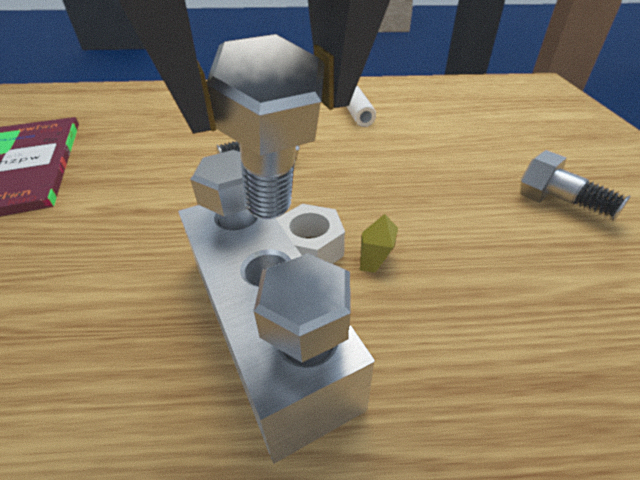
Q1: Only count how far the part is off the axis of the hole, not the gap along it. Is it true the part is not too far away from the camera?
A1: No
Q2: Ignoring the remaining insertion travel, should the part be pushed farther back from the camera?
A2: No.
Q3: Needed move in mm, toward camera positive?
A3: 6 mm
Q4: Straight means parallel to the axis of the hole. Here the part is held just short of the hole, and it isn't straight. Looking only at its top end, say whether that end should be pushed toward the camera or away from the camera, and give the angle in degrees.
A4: Away from the camera, 18.0°
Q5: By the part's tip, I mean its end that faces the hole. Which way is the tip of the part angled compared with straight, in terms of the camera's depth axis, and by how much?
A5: Away from the camera, 18.0°
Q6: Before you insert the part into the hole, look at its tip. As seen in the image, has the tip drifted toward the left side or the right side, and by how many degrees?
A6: The left side, 4.6 degrees
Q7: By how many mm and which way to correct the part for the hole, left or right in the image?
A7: 5 mm left
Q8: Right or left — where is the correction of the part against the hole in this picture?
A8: Left
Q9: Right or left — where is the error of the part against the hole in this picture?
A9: Right
